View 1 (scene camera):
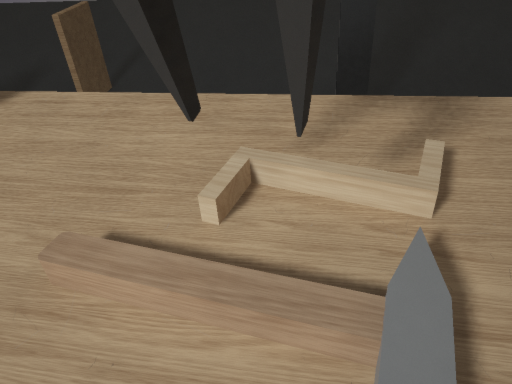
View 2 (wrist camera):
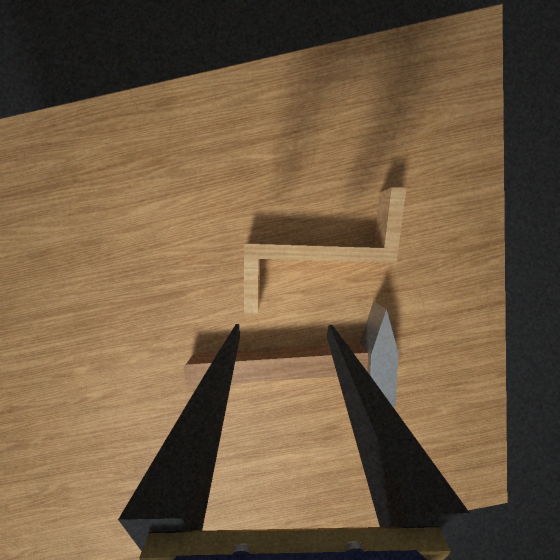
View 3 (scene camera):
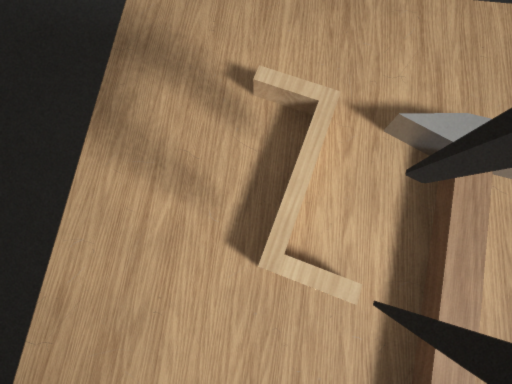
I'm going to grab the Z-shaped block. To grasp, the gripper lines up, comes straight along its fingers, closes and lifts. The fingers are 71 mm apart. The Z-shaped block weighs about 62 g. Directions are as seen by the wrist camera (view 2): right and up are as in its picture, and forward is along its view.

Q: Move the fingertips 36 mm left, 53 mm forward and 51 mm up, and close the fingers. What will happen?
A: It's held firmly, and lifts cleanly.

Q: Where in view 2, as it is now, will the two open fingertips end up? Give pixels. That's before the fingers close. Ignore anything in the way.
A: (215, 269) and (282, 270)

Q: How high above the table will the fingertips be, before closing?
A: 22 mm
